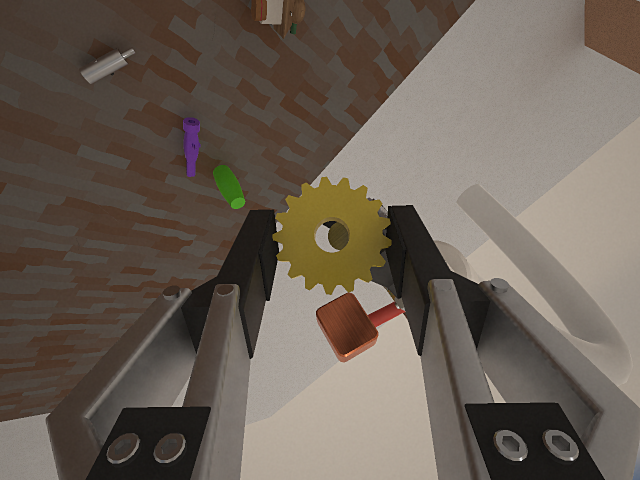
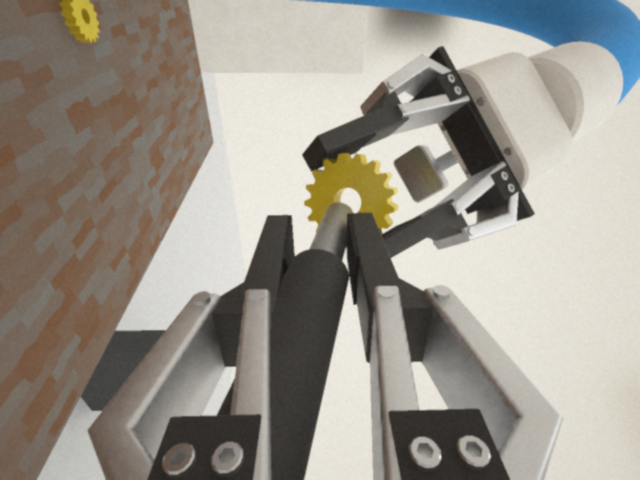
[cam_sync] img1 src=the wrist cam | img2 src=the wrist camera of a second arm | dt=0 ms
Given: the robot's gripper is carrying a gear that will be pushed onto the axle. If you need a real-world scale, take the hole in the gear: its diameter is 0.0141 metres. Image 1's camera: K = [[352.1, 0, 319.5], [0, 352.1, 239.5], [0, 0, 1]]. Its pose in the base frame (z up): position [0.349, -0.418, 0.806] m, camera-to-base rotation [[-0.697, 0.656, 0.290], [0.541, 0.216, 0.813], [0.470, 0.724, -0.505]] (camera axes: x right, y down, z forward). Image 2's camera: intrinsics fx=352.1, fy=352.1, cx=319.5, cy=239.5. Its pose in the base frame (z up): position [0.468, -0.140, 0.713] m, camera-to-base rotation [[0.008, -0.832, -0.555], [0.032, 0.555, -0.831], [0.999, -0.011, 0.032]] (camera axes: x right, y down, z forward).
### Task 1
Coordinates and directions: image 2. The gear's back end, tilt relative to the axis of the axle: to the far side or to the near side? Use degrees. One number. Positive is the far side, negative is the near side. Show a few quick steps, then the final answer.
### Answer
Leading end at (347, 202)
10 mm back along its center line: (353, 200)
If it were straight, that would be at (349, 194)
The difference has a component of 4.1 px to the far side
At about 1.77 px/mm, that's 4.1 / 1.77 = 2.3 mm
Its back end leans asin(2.3 / 10) = 13° that way, so its leading end points to the near side
Final answer: 13
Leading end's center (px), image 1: (332, 237)
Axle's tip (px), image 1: (341, 235)
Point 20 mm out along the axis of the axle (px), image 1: (325, 231)
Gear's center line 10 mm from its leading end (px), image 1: (331, 234)
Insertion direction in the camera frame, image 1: [0.38, 0.07, 0.92]
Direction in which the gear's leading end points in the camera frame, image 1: [0.04, 0.10, 0.99]
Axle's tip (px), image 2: (339, 215)
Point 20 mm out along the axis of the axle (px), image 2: (345, 198)
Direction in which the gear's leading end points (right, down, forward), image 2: [-0.38, 0.20, -0.90]
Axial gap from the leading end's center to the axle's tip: 13.5 mm
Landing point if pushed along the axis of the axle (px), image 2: (343, 214)
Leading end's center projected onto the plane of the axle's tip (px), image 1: (342, 239)
